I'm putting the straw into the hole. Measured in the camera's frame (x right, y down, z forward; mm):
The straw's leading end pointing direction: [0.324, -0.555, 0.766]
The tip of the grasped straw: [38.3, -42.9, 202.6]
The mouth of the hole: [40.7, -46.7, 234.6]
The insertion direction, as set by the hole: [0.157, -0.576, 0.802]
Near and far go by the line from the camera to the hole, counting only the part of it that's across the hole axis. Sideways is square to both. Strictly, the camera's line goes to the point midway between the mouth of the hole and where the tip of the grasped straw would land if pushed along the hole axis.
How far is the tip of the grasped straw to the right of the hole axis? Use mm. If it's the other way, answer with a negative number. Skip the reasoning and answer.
3.2

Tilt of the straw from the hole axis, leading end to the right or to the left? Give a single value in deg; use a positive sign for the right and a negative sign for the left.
9.9

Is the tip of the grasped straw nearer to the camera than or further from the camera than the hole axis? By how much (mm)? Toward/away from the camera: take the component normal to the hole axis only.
nearer, 15.4 mm
